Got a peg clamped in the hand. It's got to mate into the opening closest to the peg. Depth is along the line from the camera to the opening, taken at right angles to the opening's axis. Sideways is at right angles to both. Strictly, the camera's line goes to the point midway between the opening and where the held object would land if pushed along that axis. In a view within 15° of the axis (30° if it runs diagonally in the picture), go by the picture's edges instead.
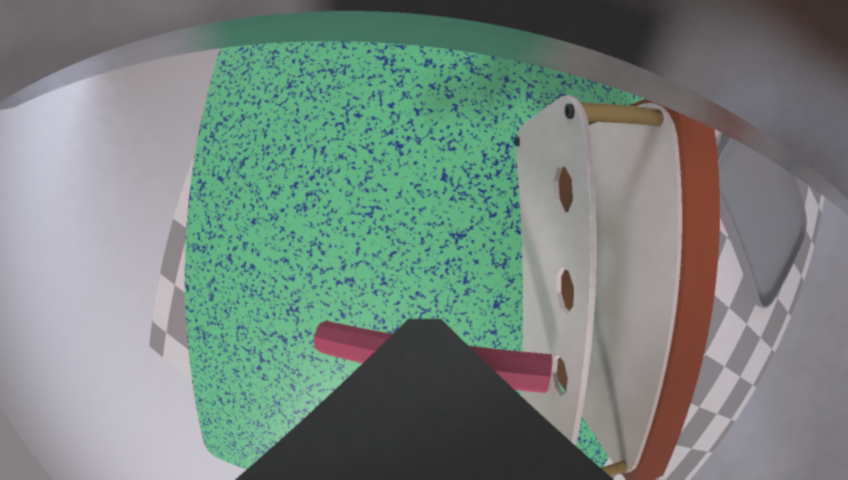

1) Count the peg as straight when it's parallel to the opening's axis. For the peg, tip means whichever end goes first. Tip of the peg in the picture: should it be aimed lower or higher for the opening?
higher
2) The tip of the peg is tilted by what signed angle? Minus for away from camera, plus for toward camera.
+12°
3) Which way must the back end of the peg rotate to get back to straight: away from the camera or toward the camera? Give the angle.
Toward the camera, 12°
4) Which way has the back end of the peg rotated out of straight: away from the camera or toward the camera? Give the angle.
Away from the camera, 12°
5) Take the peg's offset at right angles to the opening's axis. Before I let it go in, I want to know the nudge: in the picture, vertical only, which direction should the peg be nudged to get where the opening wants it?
Down
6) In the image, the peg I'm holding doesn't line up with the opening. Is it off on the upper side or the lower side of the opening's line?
upper
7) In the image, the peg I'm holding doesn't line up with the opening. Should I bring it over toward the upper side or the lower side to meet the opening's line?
lower
